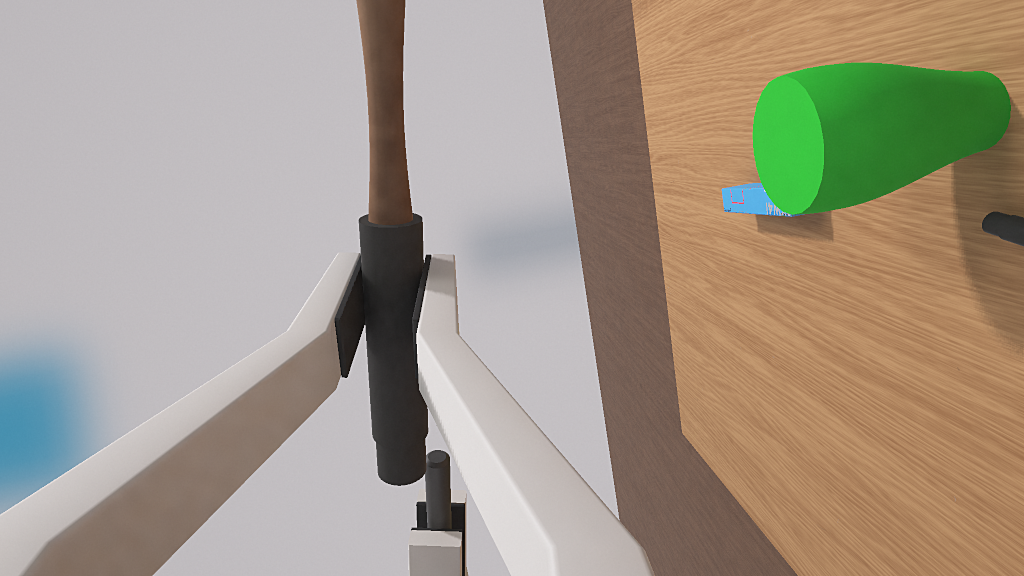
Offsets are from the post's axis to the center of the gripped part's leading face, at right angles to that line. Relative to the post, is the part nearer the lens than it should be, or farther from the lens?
Nearer
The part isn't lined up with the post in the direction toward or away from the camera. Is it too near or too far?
Too near
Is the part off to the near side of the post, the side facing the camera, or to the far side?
near
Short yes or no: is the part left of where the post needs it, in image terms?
Yes
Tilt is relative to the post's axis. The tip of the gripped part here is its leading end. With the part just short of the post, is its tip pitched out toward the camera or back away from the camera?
Out toward the camera
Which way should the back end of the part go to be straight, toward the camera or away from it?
Toward the camera, by 8°.
